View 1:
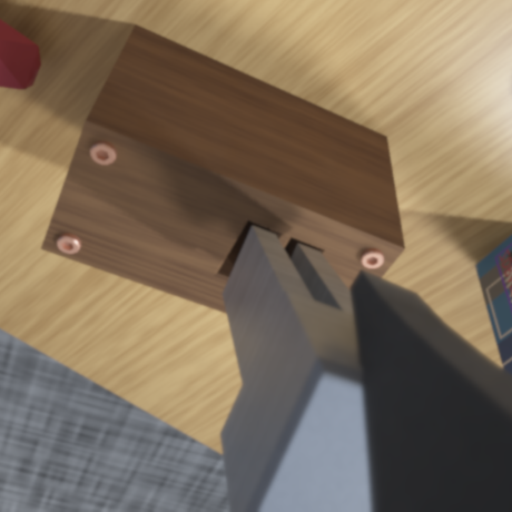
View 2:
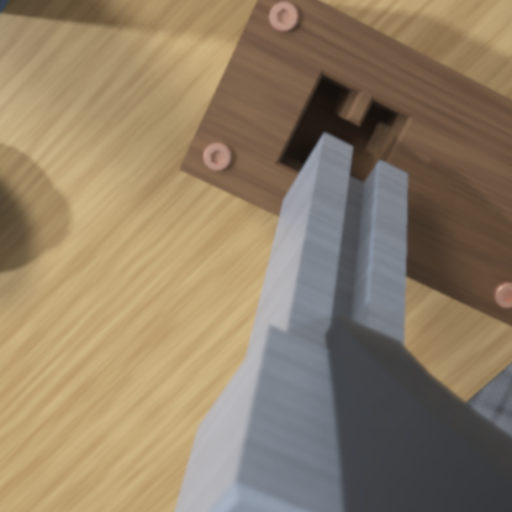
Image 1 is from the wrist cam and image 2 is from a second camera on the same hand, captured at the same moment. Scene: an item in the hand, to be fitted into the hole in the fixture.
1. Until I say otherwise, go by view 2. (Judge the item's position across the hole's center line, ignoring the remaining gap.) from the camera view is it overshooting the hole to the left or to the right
to the left
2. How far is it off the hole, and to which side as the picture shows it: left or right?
1.3 mm to the left
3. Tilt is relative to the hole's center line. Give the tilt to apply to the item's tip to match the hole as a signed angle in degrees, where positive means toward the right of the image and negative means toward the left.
-12°
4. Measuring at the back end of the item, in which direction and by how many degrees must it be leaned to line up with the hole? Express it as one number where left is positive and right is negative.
-12°
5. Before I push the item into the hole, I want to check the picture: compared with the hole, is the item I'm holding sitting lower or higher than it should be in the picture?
lower
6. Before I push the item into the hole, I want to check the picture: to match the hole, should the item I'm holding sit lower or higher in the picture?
higher
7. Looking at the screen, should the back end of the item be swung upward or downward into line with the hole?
upward
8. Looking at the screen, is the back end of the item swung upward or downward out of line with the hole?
downward
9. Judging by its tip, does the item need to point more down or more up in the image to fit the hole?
down
